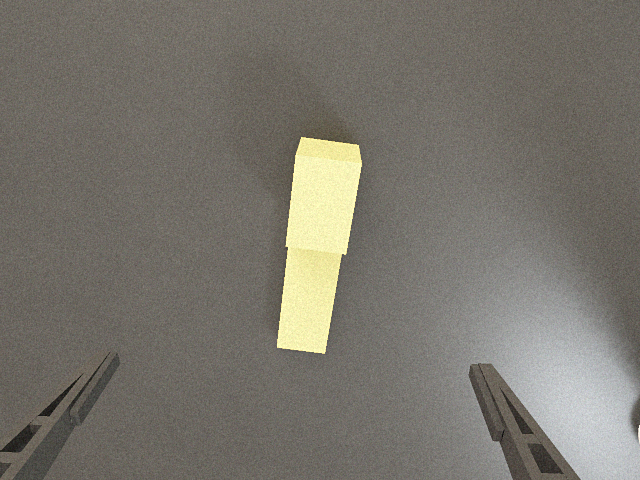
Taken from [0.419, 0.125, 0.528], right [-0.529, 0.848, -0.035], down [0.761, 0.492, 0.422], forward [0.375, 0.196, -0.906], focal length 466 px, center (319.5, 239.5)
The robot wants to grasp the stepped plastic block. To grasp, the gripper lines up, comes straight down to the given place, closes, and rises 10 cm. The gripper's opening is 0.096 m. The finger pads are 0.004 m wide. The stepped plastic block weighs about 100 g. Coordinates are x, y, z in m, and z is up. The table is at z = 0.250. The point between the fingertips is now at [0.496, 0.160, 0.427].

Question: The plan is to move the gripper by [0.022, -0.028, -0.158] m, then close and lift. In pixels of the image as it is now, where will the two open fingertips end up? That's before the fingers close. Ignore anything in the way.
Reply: [175, 187] and [338, 191]

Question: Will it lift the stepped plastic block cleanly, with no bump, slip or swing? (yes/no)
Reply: no
